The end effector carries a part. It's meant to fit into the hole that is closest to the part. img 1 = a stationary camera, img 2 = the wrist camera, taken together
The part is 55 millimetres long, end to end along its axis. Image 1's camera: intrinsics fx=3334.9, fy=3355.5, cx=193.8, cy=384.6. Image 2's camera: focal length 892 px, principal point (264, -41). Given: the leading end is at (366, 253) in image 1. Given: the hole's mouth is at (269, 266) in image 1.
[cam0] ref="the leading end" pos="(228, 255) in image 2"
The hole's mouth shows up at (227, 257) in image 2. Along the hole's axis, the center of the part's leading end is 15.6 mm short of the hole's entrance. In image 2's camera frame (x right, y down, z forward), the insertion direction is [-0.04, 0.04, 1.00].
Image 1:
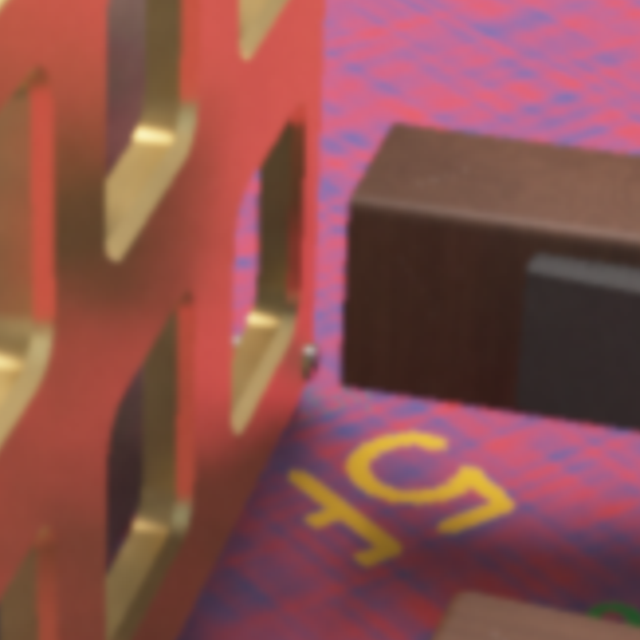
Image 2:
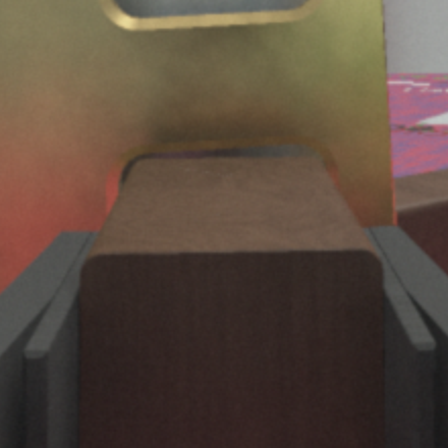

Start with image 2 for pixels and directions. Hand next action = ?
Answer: Turn the part 3° anticlockwise, as seen from its rear end. Move the part 4.8 mm further from the camera. Then slide it straight in.
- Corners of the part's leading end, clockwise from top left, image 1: (395, 116), (384, 302), (337, 393), (347, 199)
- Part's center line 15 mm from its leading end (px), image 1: (460, 266)
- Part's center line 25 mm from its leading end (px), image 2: (229, 307)
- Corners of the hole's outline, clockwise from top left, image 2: (115, 157), (326, 144), (338, 357), (125, 372)
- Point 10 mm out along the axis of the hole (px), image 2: (227, 274)
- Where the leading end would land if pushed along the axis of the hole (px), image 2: (228, 231)
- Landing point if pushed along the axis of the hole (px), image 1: (271, 239)

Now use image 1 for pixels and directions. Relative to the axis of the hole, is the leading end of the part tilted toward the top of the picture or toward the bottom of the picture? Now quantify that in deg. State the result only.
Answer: 0°
